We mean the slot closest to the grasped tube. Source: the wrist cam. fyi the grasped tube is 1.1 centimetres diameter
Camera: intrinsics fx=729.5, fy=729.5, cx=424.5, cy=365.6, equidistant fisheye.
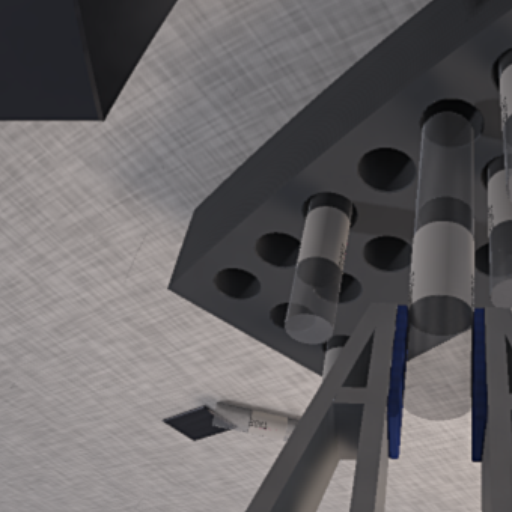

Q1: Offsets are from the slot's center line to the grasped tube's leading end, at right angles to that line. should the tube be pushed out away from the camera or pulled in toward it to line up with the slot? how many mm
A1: pushed out away from the camera, 3.7 mm
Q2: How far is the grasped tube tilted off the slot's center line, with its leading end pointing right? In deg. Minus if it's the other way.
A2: 0
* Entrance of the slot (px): (452, 124)
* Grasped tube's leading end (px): (447, 130)
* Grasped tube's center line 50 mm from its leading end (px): (440, 311)
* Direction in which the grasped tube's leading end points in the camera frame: [0.04, -0.82, 0.57]
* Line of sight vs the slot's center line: 37°
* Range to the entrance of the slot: 16.7 cm
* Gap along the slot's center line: 7.3 mm
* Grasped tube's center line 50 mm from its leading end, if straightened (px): (441, 311)
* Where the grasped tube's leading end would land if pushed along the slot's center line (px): (448, 111)
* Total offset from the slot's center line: 3.8 mm
